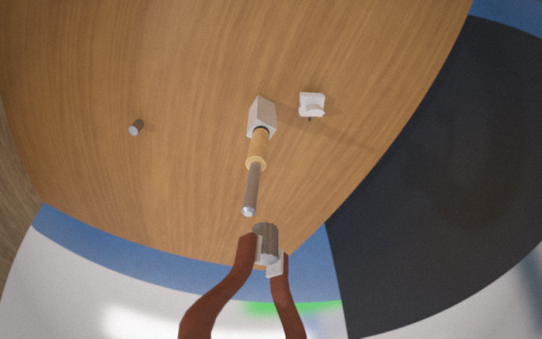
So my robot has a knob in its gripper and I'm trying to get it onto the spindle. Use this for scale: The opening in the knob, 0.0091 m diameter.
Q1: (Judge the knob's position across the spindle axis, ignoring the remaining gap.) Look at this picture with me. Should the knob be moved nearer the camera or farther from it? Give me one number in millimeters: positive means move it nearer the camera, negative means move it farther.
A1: +10.8 mm
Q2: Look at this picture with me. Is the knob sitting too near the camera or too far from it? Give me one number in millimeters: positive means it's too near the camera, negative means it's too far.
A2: -10.8 mm
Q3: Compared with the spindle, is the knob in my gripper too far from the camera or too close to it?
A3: It's too far from the camera.
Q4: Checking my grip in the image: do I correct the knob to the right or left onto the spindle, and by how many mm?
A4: Left, 11.2 mm
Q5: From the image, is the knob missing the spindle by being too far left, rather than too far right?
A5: No
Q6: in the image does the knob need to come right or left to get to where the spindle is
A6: left
